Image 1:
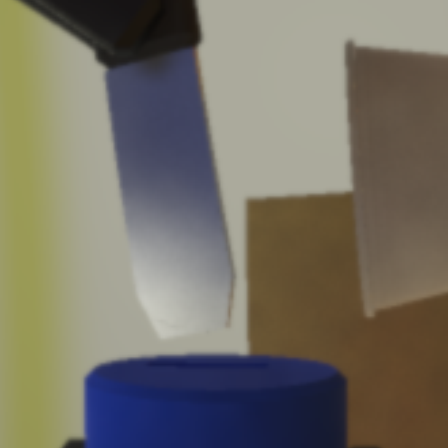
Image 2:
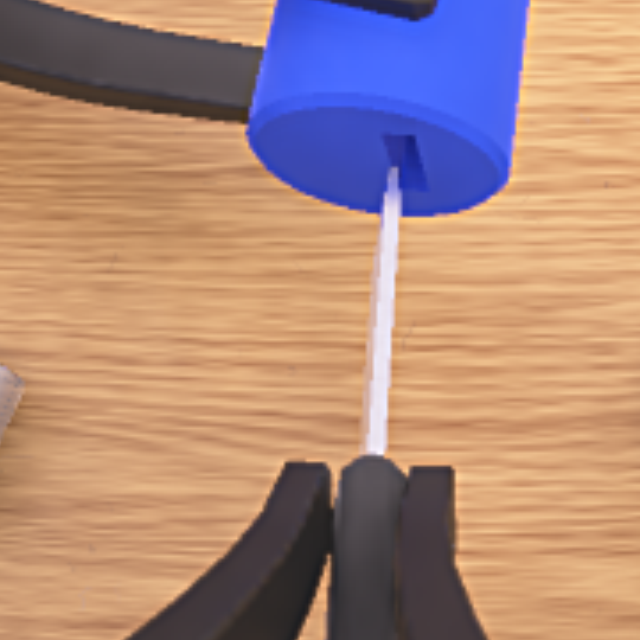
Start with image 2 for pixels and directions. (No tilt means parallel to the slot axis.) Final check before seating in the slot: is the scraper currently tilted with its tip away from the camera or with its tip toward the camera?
It is tilted with its tip 12° away from the camera.

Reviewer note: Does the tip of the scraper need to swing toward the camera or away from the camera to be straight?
The tip needs to swing 12° toward the camera.

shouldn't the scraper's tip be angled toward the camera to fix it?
yes

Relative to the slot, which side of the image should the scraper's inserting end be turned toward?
Right

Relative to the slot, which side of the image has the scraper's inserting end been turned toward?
Left

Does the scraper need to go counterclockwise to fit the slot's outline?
Yes

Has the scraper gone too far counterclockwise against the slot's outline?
No

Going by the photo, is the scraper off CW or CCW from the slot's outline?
It's off 14° CW.

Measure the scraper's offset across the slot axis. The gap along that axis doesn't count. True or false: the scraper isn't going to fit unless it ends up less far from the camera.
False

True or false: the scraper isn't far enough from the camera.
True

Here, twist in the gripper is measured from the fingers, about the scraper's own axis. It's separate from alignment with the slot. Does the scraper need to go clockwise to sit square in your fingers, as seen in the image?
No

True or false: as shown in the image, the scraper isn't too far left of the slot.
False

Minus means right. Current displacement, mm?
2.0 mm

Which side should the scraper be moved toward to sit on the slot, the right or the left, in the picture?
right
